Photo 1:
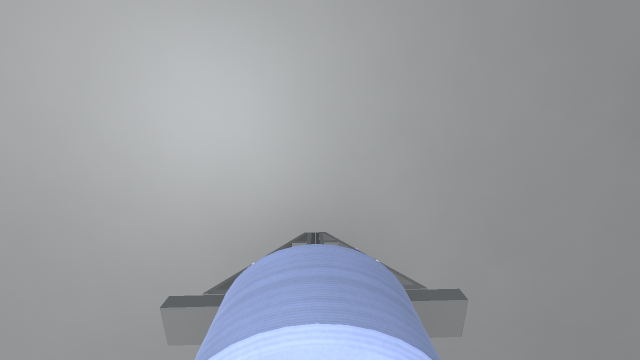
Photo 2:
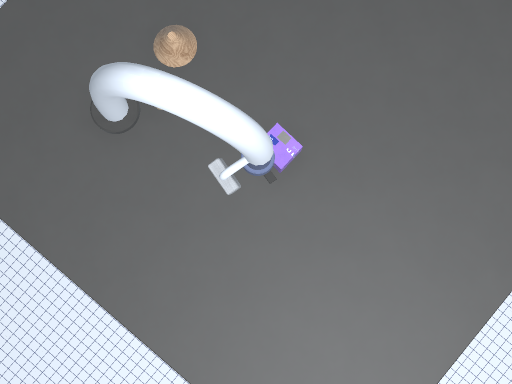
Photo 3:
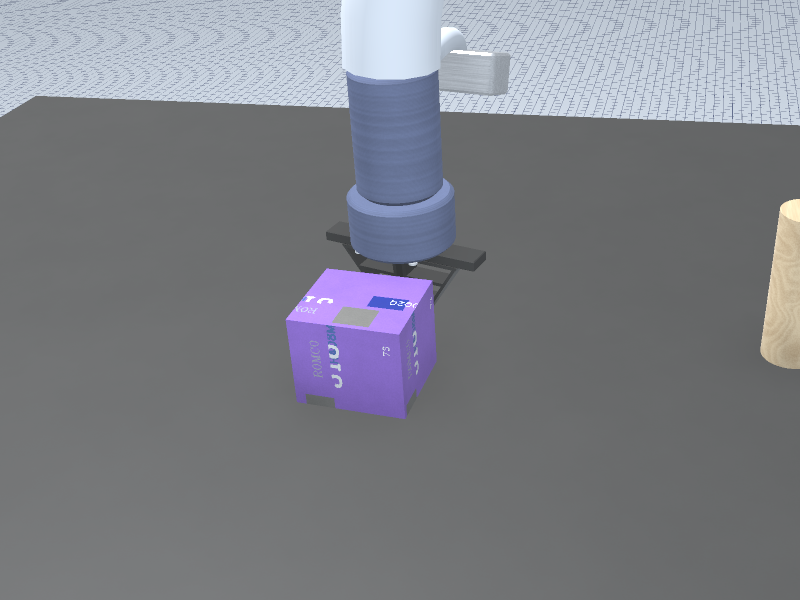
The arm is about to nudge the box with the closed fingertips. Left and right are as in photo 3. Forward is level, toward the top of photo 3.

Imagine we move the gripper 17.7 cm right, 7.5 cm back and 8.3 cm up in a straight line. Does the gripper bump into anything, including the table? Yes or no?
No
